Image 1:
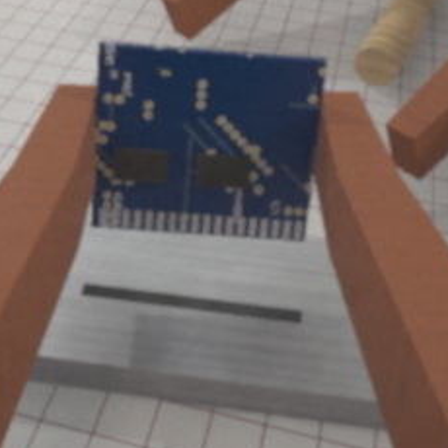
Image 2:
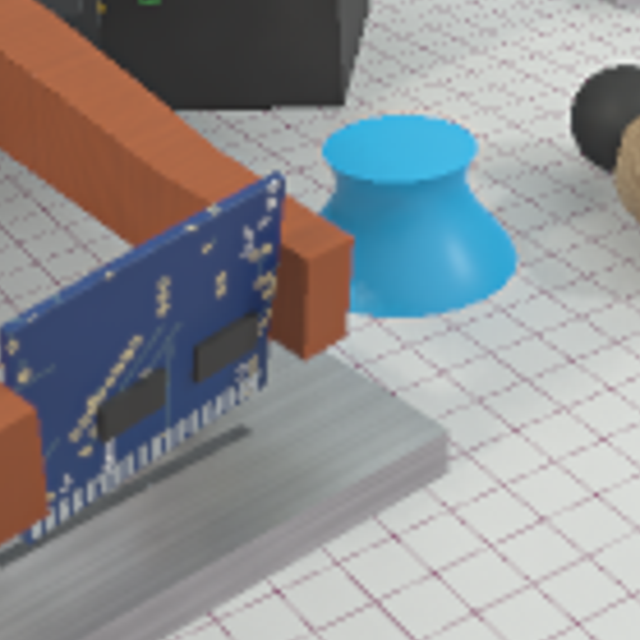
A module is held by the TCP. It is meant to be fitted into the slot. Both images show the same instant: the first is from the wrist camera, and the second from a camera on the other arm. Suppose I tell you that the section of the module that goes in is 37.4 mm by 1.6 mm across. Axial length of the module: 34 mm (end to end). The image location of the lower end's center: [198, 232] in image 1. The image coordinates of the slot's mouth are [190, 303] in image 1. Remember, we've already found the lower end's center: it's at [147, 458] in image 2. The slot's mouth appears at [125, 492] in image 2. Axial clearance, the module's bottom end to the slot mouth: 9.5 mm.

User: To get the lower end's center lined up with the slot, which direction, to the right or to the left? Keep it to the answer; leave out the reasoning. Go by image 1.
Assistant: left
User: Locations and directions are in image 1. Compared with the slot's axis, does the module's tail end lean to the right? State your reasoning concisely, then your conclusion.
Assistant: Lower end at [198, 232]
30 mm back along its center line: [211, 71]
If it were straight, that would be at [205, 92]
The difference has a component of 5.9 px to the right
At about 6.24 px/mm, that's 5.9 / 6.24 = 0.9 mm
Its tail end leans asin(0.9 / 30) = 2° that way, so its lower end points to the left
So: yes
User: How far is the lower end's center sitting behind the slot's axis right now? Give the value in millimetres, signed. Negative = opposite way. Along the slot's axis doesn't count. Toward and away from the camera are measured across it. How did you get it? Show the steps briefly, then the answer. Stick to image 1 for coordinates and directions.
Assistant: Image 1: lower end at [198, 232], slot at [190, 303]
Image 2: lower end at [147, 458], slot at [125, 492]
Let g be the gap along the axis, d the offset away from image 1's camera, and s the offset to the right in image 1
s ≈ 0.7 mm
In image 1 it looks 11.7 mm out along the axis: 0.65 g + 0.76 d = 11.7
In image 2 it looks 3.4 mm out along the axis: 0.79 g - 0.52 d - 0.33 s = 3.4
Solving: g = 9.4 mm, d = 7.3 mm
So: +7.3
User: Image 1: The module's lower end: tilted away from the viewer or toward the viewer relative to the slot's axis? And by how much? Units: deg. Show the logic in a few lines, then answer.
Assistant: Lower end at [198, 232]
30 mm back along its center line: [211, 71]
If it were straight, that would be at [205, 92]
The difference has a component of 26.4 px away from the viewer
At about 3.53 px/mm, that's 26.4 / 3.53 = 7.5 mm
Its tail end leans asin(7.5 / 30) = 14° that way, so its lower end points toward the viewer
So: toward, 14°
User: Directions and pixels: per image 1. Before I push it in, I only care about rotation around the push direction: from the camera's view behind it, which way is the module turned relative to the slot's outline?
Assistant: Counterclockwise
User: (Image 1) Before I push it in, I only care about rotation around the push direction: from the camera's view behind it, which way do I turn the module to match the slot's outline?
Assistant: Clockwise
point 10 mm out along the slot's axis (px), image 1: [192, 262]
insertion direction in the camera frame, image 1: [-0.05, 0.85, 0.52]
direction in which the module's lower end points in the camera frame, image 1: [-0.08, 0.95, 0.29]
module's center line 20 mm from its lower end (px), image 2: [147, 339]
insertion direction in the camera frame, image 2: [0.02, 0.70, 0.72]
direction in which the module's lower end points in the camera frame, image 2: [-0.14, 0.54, 0.83]
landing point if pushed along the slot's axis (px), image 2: [158, 519]
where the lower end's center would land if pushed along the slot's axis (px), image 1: [196, 270]
